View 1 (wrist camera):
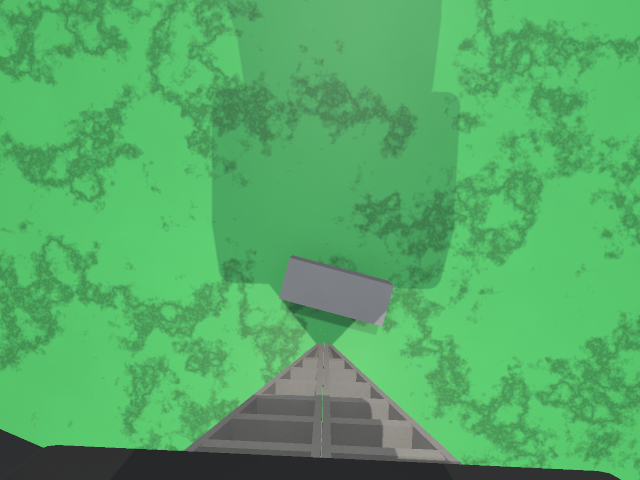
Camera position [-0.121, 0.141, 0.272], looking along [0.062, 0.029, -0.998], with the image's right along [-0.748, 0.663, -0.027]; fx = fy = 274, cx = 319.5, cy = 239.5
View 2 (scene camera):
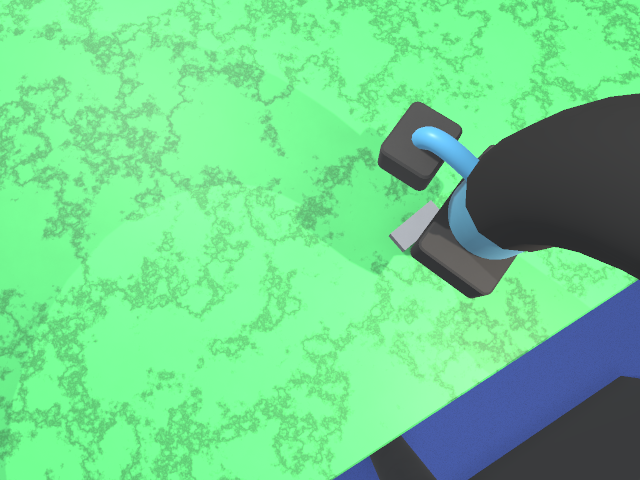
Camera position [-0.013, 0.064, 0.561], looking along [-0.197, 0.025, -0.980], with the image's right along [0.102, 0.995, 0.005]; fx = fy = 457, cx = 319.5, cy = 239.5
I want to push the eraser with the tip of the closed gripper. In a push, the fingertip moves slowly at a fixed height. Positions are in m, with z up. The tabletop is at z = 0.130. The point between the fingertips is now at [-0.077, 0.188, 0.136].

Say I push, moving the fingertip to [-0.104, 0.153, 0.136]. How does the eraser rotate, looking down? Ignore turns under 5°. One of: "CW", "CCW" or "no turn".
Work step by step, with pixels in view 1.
The push goes from [323, 350] to [318, 264].
In view 1, it goes mostly up.
The center of mass is at [335, 289].
The push's line passes left of the center of mass.
Pushing up, left of the center of mass, turns it clockwise.
Answer: CW

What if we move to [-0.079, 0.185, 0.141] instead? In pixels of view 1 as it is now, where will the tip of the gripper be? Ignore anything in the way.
[323, 346]
